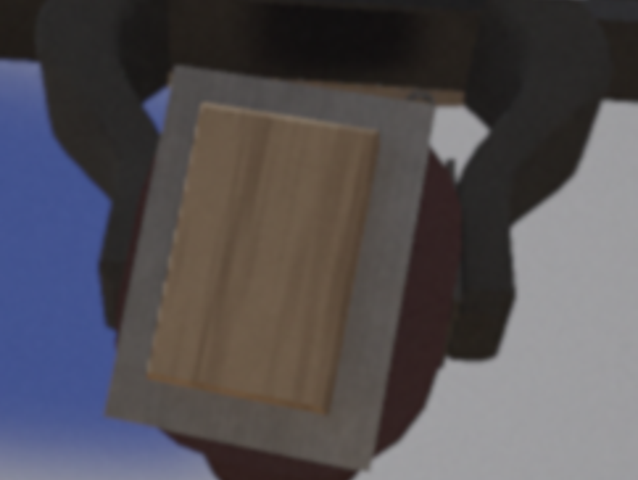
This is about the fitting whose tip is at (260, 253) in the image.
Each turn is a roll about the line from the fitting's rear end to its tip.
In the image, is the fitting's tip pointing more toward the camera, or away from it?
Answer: toward
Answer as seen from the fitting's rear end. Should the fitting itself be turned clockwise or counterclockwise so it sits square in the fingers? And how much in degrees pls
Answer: 7 degrees clockwise
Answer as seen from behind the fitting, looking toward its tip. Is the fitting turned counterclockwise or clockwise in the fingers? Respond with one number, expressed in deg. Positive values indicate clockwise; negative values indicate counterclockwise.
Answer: -7
